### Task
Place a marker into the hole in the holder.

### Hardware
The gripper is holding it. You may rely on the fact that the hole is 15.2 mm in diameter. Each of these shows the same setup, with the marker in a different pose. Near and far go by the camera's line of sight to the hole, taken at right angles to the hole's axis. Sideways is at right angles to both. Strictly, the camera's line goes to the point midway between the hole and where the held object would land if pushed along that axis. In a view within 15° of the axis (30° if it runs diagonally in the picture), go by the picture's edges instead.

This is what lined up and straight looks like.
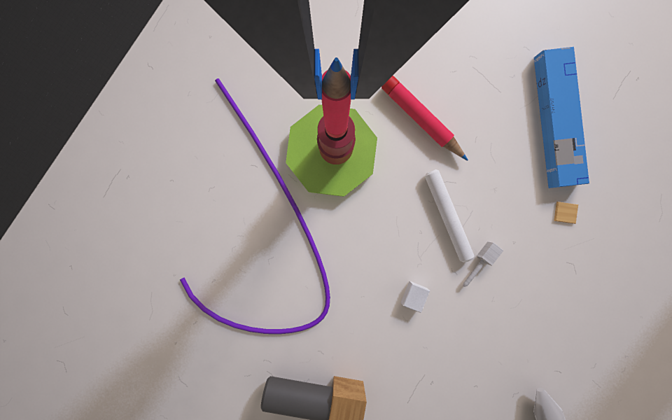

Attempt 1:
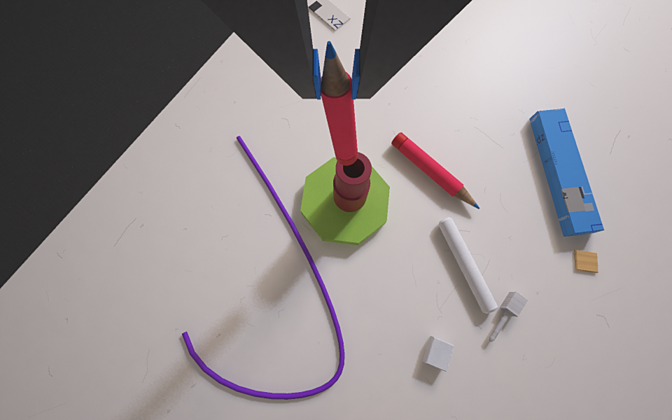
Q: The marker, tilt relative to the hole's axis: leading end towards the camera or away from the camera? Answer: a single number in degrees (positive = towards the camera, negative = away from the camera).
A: -1
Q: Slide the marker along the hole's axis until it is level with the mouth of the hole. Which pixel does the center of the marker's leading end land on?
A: [345, 167]

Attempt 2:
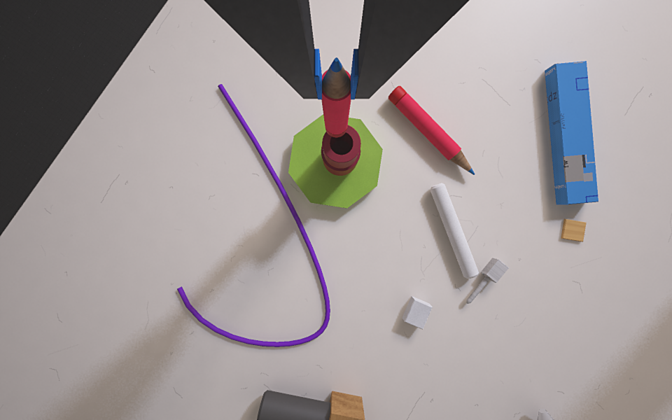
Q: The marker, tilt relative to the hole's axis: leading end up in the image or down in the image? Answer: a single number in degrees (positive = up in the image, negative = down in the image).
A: 0
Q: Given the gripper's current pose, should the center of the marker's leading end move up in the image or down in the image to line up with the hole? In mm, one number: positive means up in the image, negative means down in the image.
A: -10.7
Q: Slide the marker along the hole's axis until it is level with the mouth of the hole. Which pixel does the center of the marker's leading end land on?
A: [336, 126]

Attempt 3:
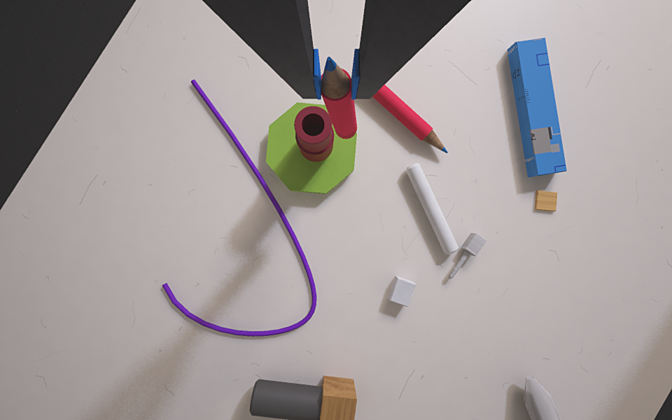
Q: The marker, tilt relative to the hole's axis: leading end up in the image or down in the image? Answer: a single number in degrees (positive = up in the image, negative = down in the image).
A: 0
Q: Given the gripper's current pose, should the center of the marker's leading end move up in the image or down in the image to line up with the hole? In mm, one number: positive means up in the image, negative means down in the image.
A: +4.0
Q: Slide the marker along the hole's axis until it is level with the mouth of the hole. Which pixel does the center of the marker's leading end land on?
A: [345, 130]

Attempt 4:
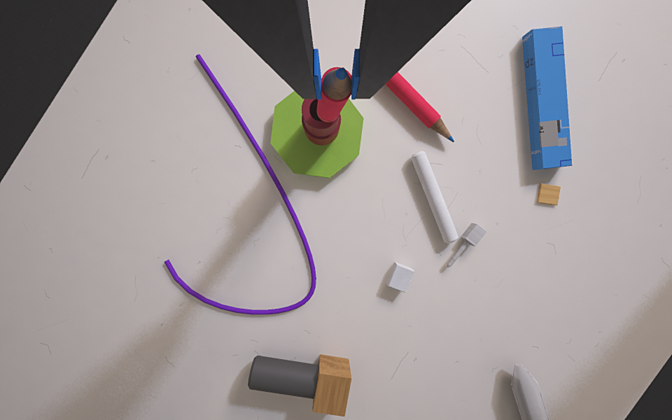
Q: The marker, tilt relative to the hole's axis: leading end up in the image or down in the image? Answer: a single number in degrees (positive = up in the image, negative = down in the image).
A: +5
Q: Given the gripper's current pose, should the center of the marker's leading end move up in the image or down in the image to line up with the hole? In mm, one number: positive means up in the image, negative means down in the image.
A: +1.7
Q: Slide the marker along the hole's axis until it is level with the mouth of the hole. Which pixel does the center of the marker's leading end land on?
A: [327, 112]

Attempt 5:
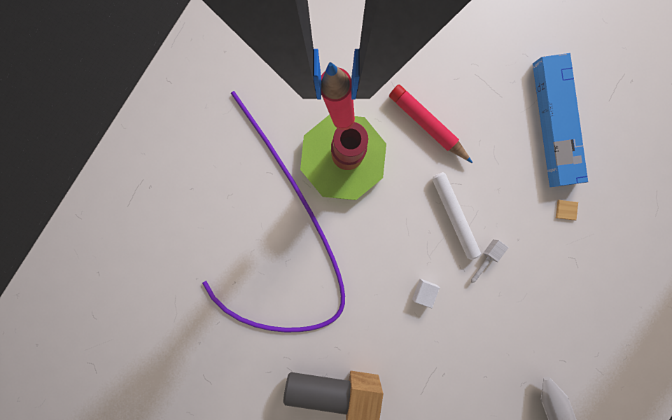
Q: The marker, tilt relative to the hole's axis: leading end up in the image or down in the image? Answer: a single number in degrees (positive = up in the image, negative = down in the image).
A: +4
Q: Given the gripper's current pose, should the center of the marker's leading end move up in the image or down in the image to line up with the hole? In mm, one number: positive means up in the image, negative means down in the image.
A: -7.8
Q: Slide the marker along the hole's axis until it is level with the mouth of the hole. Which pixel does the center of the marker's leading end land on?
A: [342, 128]

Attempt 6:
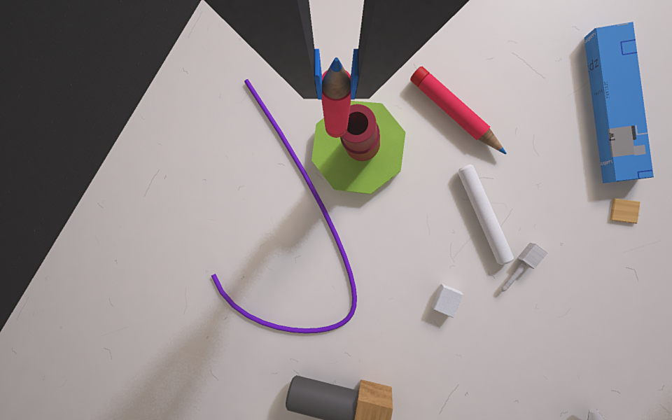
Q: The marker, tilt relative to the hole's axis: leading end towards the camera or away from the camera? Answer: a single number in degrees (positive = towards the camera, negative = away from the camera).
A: -3
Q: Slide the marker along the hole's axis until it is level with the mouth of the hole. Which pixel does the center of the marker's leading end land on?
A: [336, 127]
